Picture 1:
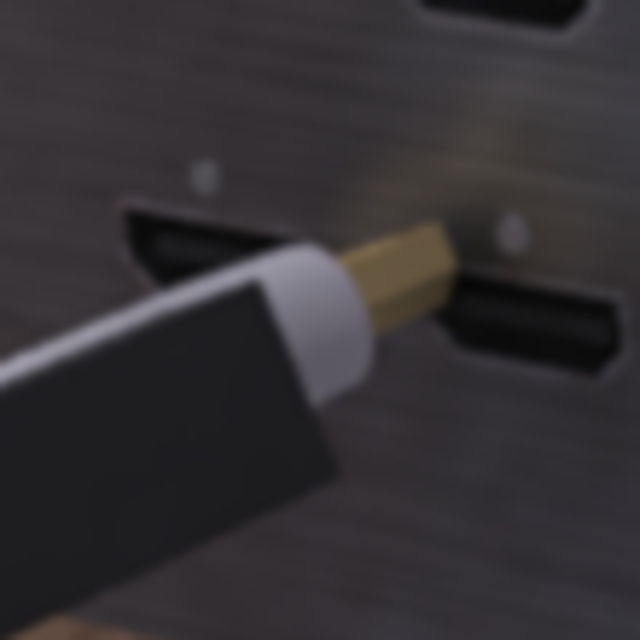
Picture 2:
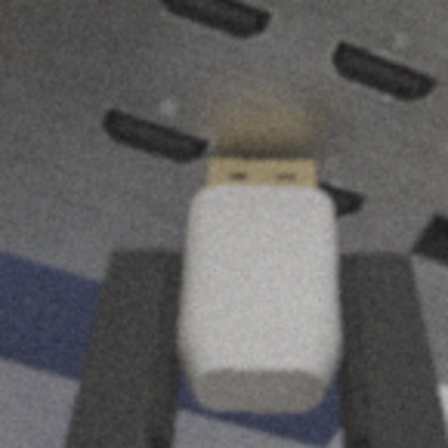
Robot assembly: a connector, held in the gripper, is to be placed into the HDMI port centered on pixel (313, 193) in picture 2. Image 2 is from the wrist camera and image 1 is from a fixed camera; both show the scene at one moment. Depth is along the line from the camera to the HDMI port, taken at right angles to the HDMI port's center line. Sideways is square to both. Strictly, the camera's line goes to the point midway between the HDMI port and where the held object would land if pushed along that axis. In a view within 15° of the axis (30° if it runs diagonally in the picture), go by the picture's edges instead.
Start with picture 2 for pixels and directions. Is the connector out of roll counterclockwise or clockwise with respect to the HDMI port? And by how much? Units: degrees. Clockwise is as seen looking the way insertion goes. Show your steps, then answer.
Across its leading end, its midline runs from (209,172) to (314,174)
Matched to the HDMI port, that would run from (213,155) to (309,191)
So it's rolled about 23° counterclockwise
Answer: Counterclockwise, 23°
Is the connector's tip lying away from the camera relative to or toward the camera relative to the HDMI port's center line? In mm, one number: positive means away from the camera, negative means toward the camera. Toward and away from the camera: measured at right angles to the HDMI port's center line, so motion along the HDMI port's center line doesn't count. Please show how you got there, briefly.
Picture 2: leading end at (262,173), HDMI port at (313,193)
Picture 1: leading end at (378,284), HDMI port at (524,323)
Let g be the gap along the axis, d the offset away from picture 2's camera, and s the offset to the right in picture 2
s ≈ -6.8 mm
In picture 2 it looks -3.5 mm out along the axis: 0.58 g + 0.82 d + 0.03 s = -3.5
In picture 1 it looks 6.4 mm out along the axis: 0.72 g - 0.7 s = 6.4
Solving: g = 2.3 mm, d = -5.6 mm
Answer: -5.6
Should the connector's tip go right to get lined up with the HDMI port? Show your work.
Leading end at (262,173), HDMI port at (313,193)
Gap along the axis ≈ 2.4 mm
Pushed straight in, it lands at (261,163)
Its miss has a component of 49.5 px left
Scale that way ≈ 7.29 px/mm
Offset = 49.5 / 7.29 = 6.8 mm
Answer: Yes
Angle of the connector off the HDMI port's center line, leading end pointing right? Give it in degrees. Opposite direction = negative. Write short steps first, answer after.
Leading end at (262,173)
30 mm back along its center line: (260,318)
If it were straight, that would be at (270,321)
The difference has a component of 9.8 px left
At about 8.87 px/mm, that's 9.8 / 8.87 = 1.1 mm
Its tail end leans asin(1.1 / 30) = 2° that way, so its leading end points right
Answer: +2
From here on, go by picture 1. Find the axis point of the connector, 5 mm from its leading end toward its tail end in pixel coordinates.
(317,312)
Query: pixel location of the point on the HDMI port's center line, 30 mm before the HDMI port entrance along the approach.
(160,505)
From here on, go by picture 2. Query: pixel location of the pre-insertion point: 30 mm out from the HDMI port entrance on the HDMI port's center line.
(330,339)
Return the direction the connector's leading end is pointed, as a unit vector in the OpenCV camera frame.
[0.00, -0.66, 0.75]
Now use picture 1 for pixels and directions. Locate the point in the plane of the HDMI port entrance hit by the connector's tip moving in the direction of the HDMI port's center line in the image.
(405,271)
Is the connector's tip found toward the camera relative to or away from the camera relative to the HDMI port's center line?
Away
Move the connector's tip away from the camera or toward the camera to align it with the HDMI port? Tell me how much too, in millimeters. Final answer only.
Toward, 6.9 mm
